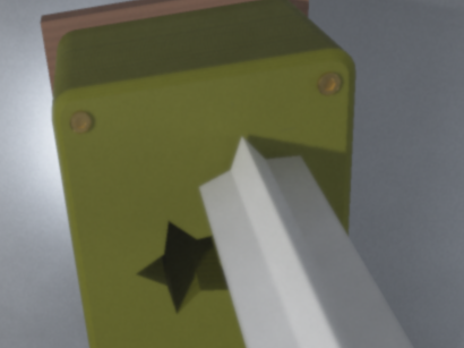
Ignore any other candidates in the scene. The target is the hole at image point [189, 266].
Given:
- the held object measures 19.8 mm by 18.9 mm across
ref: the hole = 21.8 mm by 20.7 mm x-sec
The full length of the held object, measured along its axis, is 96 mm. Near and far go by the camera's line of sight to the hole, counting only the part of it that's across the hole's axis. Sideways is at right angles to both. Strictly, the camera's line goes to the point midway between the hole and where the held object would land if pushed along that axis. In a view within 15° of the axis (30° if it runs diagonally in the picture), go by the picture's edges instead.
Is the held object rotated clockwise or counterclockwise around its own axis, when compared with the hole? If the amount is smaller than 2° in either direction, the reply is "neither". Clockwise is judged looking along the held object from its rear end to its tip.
Clockwise
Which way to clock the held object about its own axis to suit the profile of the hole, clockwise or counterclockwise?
Counterclockwise
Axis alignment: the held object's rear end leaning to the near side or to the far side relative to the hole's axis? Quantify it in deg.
Far side, 1°
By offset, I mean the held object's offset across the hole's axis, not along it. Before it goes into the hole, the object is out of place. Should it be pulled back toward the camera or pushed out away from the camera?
Pushed out
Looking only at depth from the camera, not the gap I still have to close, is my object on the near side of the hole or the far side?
It's on the near side.
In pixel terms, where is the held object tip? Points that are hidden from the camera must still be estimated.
(251, 184)
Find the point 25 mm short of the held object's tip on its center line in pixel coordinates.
(275, 240)
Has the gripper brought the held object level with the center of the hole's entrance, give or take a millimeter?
Yes
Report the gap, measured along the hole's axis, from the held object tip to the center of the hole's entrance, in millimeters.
0 mm
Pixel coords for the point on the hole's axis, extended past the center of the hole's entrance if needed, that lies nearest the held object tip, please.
(189, 267)
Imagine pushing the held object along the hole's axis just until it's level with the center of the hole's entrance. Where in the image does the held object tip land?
(251, 184)
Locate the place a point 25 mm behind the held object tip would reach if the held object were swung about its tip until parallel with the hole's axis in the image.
(275, 236)
